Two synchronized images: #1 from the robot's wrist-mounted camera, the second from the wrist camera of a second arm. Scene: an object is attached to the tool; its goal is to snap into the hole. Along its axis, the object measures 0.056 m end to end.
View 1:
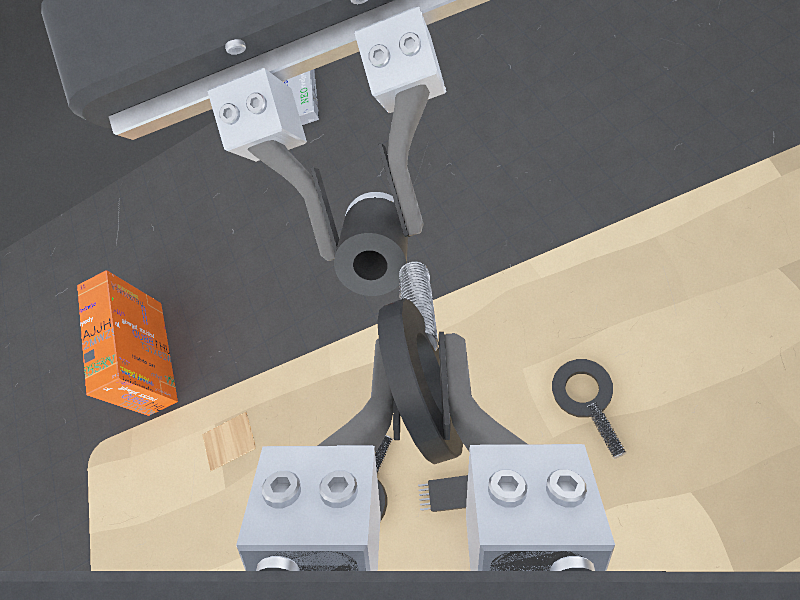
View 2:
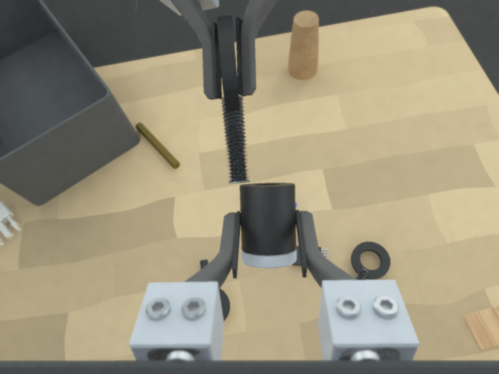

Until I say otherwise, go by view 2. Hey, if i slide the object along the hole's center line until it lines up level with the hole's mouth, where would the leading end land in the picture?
[239, 184]

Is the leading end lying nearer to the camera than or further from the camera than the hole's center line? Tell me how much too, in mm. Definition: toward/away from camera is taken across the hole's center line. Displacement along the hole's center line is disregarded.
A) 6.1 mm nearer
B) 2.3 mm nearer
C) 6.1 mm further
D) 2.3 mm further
C

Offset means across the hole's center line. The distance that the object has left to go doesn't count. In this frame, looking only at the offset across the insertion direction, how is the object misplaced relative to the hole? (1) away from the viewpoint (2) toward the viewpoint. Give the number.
1

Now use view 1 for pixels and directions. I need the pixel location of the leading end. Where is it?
[413, 274]

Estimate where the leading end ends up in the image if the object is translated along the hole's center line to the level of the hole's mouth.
[414, 273]

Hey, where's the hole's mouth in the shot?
[370, 265]

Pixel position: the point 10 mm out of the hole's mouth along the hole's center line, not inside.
[367, 286]

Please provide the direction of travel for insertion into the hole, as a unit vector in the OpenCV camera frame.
[0.03, -0.56, 0.83]

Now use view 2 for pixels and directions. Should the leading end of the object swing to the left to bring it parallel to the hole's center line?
yes

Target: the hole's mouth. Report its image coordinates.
[267, 184]

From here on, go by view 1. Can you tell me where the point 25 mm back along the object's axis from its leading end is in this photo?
[418, 332]

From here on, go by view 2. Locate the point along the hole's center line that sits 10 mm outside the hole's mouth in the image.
[266, 154]

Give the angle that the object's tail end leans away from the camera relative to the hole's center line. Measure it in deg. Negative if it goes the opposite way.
1

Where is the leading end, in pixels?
[239, 182]
